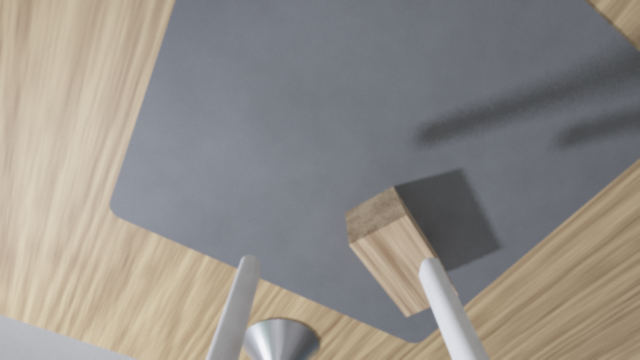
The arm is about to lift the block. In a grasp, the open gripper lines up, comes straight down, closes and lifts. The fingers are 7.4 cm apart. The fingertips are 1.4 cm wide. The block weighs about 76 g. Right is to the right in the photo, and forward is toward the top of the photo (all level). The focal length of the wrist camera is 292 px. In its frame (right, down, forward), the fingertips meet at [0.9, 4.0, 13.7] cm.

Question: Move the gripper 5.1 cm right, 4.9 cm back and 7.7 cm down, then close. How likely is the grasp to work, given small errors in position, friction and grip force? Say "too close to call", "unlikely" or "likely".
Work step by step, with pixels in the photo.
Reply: Open fingertips: [350, 242] and [445, 243]
Their height above the table: 0.6 cm
Way in: clear.
The fingers overlap it by 3.2 cm from their tips.
Width at the pads: 5.5 cm
Once gripped, the pads press on it about 20° from head-on.
Weight: about 76 g
Center of mass: [399, 252], 0.3 cm horizontally from the middle of where it's gripped
The pads can hold that.
Answer: likely

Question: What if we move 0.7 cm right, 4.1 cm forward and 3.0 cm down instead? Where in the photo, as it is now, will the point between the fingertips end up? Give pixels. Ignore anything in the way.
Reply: [353, 159]

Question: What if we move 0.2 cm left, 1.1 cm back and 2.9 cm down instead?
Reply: [333, 244]

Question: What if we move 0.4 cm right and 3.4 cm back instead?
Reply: [346, 315]

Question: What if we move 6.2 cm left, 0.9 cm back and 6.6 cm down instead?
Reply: [243, 206]

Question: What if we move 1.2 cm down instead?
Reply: [338, 248]

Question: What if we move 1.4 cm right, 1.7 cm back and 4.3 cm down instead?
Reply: [357, 237]

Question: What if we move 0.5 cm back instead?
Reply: [339, 273]

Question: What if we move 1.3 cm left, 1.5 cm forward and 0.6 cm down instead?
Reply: [312, 232]
